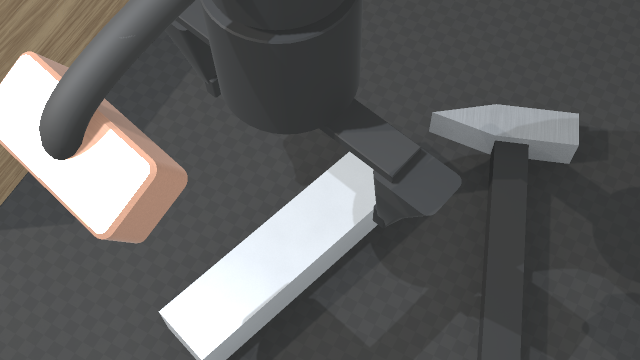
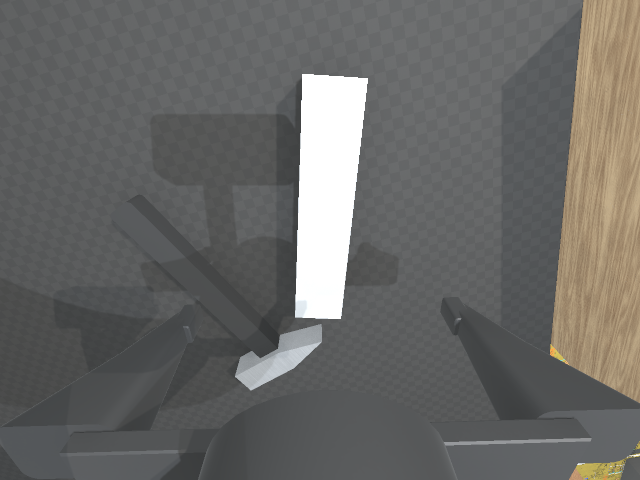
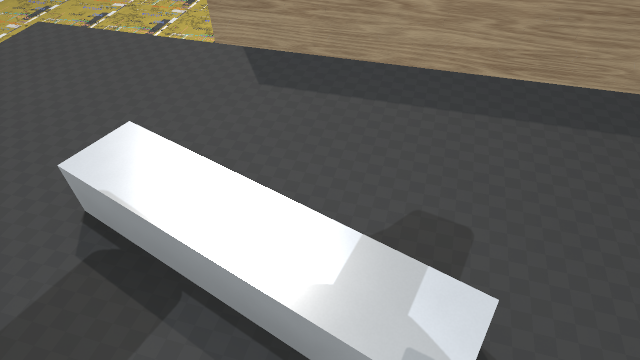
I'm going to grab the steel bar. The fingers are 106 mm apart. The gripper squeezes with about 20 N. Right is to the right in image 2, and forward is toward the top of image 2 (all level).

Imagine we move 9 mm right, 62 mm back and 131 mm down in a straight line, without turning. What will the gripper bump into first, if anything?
Nothing
